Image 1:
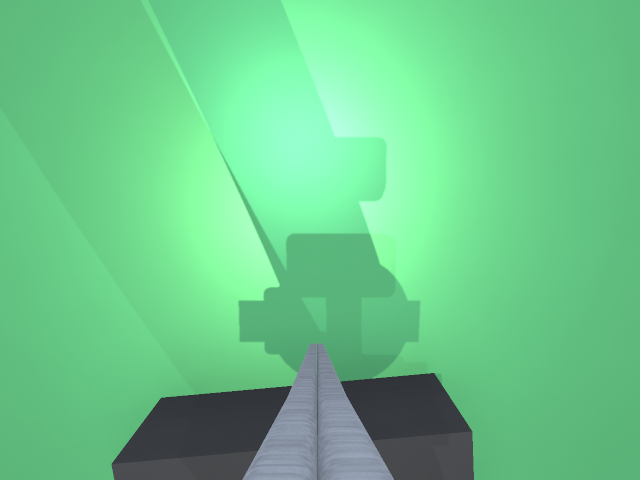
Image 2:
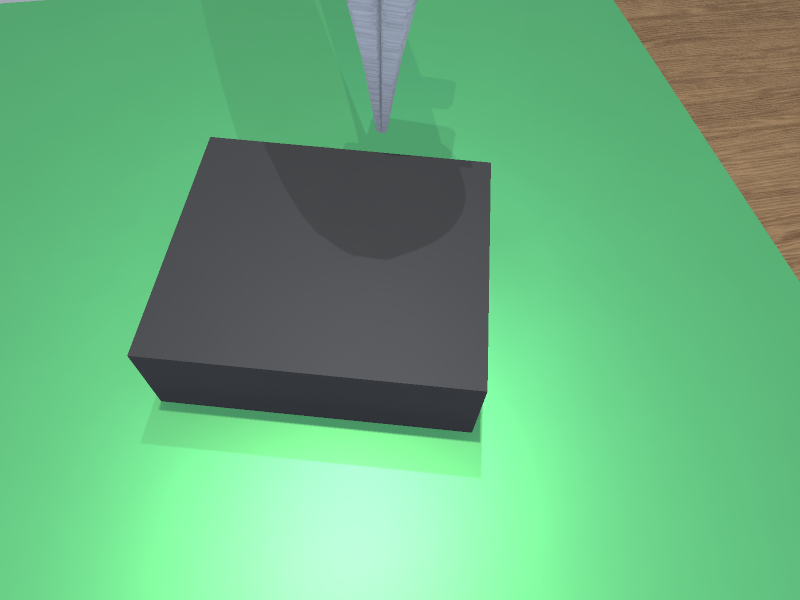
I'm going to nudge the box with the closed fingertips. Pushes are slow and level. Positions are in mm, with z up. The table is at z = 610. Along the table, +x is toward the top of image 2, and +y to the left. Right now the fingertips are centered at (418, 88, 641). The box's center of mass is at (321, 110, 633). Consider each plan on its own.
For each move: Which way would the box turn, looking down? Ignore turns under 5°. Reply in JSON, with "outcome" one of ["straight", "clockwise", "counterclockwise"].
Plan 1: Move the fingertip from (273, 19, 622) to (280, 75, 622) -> {"outcome": "clockwise"}
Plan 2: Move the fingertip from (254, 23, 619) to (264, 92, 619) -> {"outcome": "clockwise"}
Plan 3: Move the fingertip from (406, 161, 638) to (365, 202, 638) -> {"outcome": "counterclockwise"}
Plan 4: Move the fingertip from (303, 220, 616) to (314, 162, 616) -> {"outcome": "straight"}
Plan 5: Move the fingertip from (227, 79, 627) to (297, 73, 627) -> {"outcome": "counterclockwise"}
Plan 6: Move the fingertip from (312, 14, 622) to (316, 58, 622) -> {"outcome": "straight"}
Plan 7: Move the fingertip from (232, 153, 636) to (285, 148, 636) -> {"outcome": "clockwise"}
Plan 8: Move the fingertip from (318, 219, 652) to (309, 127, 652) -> {"outcome": "counterclockwise"}
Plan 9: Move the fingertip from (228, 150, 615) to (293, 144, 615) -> {"outcome": "clockwise"}
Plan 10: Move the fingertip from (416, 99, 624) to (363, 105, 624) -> {"outcome": "straight"}
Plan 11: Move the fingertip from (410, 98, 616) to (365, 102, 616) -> {"outcome": "straight"}
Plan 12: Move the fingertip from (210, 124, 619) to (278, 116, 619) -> {"outcome": "straight"}
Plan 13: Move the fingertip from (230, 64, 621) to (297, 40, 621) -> {"outcome": "counterclockwise"}
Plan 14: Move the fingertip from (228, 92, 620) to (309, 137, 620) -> {"outcome": "clockwise"}
